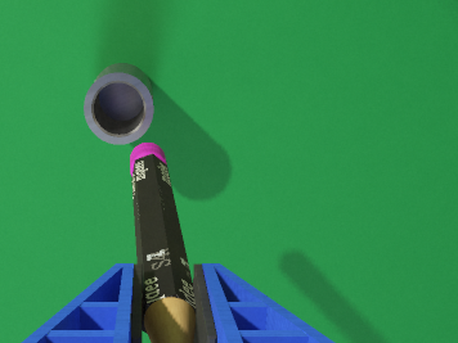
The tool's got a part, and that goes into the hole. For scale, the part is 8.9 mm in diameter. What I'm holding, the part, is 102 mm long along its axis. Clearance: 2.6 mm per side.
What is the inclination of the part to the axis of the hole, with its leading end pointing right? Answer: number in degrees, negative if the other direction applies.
-2
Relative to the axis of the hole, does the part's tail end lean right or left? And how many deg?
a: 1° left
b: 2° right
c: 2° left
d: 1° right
b
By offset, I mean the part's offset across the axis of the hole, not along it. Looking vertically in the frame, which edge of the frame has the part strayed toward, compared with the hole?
The bottom edge
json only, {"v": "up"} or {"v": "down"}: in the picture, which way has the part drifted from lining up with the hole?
{"v": "down"}
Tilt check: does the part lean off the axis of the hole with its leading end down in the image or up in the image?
up
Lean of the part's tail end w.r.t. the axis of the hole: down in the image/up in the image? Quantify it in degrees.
5° down
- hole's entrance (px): (118, 109)
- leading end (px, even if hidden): (147, 158)
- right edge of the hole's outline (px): (143, 109)
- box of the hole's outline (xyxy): [93, 83, 143, 134]
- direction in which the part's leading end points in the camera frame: [-0.04, -0.49, 0.87]
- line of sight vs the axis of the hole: 8°
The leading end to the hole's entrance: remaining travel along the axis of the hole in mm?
Can't tell exactly from nearly end-on: probably 15 to 36 mm. A side view would settle it.
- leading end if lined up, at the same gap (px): (114, 124)
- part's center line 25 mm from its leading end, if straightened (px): (147, 182)
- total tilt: 5°
